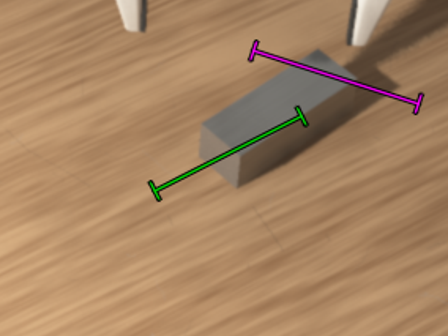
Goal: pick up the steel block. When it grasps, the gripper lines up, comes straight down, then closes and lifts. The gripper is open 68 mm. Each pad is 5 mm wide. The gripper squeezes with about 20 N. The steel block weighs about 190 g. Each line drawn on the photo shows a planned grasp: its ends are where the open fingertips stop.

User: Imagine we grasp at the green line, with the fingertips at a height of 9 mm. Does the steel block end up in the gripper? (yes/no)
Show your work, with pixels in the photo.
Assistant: Open fingertips: (154, 190) and (301, 116)
Way in: a finger hits the steel block at (302, 94).
Answer: no
